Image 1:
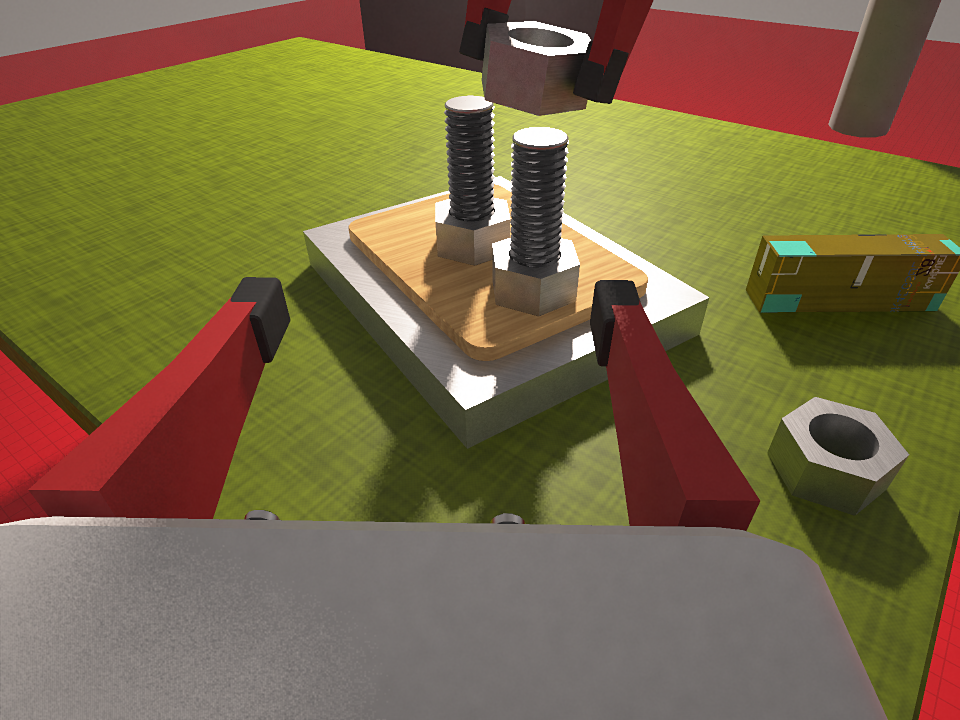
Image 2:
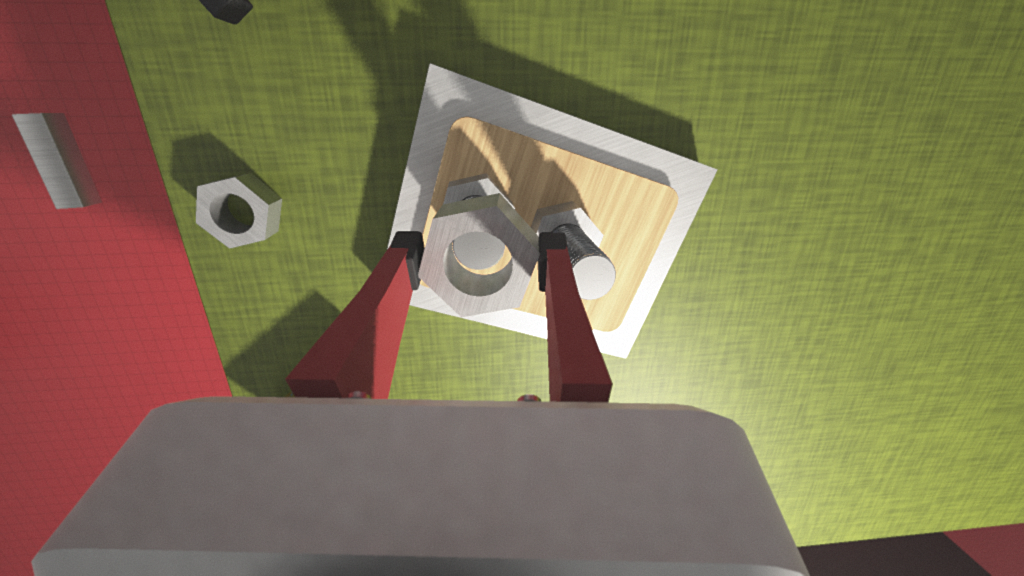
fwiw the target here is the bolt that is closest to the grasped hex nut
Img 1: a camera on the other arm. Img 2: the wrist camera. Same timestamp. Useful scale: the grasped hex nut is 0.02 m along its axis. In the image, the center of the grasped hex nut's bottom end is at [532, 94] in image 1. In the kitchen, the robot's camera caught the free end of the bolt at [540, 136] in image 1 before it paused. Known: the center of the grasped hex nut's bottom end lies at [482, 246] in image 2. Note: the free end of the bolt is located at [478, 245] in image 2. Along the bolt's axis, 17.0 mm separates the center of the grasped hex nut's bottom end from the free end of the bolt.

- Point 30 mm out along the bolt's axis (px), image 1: [544, 56]
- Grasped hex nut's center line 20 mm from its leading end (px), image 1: [540, 38]
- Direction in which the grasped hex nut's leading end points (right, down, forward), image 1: [-0.10, 0.74, 0.67]
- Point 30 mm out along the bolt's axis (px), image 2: [481, 269]
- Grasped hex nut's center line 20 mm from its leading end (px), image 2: [478, 264]
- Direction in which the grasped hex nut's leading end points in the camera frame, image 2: [0.02, -0.42, 0.91]
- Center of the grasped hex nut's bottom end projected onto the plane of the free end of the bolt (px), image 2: [481, 234]
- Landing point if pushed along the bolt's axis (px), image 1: [530, 138]
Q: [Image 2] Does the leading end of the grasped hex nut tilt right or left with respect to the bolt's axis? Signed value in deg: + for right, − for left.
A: +7
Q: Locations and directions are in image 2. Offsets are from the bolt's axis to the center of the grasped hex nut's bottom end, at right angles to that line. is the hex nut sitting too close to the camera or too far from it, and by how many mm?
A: too close to the camera, 5.1 mm
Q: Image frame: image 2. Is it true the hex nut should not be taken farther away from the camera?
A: No
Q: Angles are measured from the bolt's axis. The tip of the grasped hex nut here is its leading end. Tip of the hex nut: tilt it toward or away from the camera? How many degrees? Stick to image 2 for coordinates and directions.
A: Away, 2°
